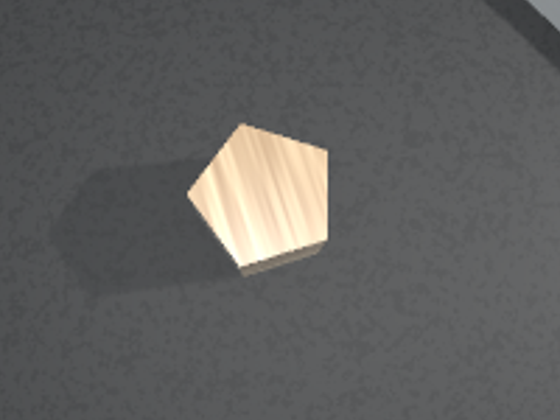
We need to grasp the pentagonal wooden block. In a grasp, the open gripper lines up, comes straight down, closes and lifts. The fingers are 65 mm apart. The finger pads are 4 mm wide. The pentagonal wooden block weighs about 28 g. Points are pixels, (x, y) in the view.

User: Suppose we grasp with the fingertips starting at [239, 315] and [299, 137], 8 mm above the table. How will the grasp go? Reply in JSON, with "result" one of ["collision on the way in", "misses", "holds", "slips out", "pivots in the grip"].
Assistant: {"result": "holds"}
